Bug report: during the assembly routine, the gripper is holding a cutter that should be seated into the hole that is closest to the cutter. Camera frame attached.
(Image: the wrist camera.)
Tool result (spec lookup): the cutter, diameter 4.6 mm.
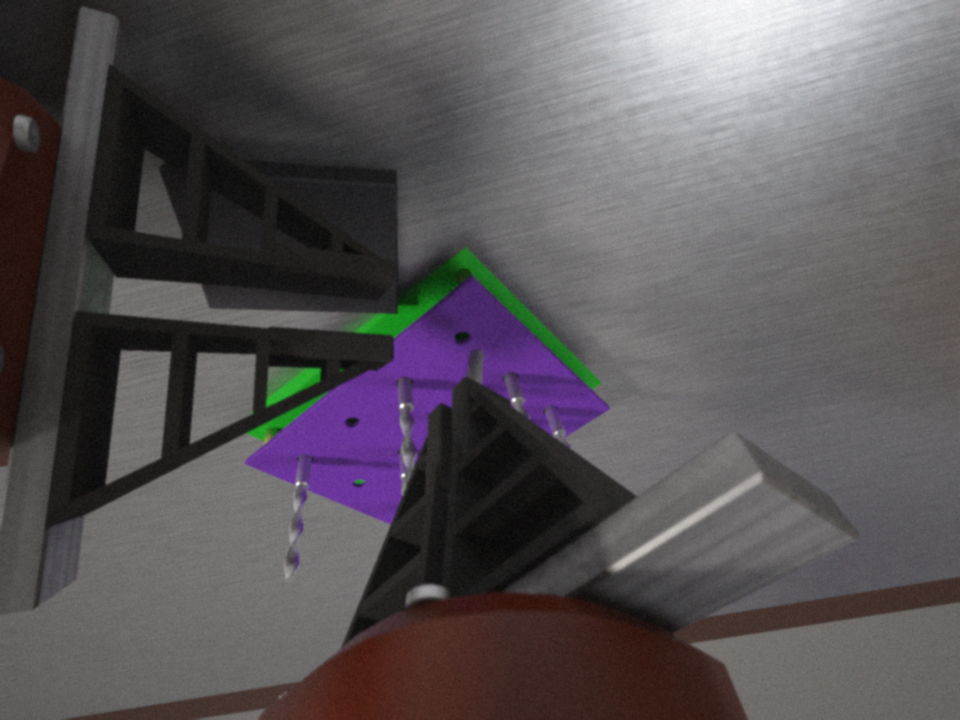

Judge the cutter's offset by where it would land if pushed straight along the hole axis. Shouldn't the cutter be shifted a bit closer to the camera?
No
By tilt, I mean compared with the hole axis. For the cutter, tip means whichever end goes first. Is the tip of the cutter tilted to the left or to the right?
The tip is tilted to the right.
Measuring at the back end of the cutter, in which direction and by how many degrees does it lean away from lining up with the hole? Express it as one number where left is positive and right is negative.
+11°
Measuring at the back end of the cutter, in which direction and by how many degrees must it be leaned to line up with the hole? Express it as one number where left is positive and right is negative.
-11°
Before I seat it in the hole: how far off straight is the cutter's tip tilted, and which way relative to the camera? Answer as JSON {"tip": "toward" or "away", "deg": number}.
{"tip": "away", "deg": 13}
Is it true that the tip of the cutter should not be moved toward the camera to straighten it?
No
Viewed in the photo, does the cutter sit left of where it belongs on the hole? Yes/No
No
